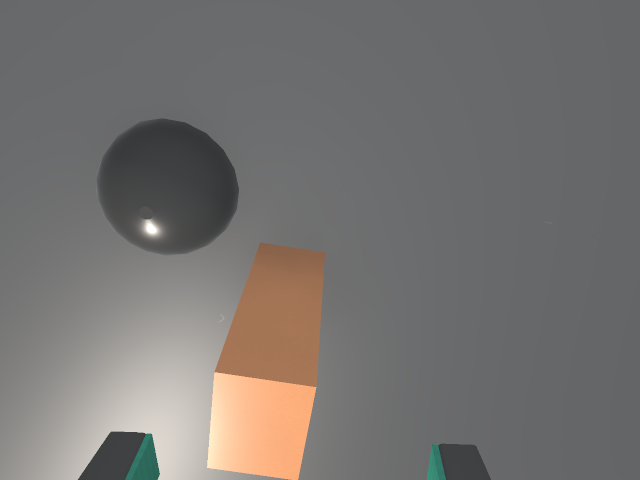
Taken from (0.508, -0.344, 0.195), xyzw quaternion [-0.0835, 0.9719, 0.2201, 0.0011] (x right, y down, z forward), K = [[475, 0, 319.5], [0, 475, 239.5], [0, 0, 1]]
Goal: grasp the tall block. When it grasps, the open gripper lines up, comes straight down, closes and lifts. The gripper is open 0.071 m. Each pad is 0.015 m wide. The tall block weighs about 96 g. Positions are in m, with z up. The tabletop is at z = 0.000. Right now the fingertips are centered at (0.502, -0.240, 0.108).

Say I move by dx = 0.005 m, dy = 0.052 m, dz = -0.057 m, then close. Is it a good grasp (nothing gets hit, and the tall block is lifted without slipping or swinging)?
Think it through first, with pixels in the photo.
Open fingertips: (190, 424) and (360, 430)
Their height above the table: 0.050 m
Way in: clear.
Between the pads: nothing. They close 0.009 m to the side of it.
Answer: No.

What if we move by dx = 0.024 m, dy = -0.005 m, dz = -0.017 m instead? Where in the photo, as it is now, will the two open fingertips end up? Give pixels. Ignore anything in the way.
(93, 378) and (339, 386)

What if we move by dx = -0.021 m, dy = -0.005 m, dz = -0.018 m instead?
(250, 400) and (494, 408)

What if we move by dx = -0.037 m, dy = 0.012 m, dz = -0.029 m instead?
(298, 420) and (515, 428)

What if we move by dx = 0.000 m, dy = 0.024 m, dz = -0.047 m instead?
(199, 392) and (390, 399)
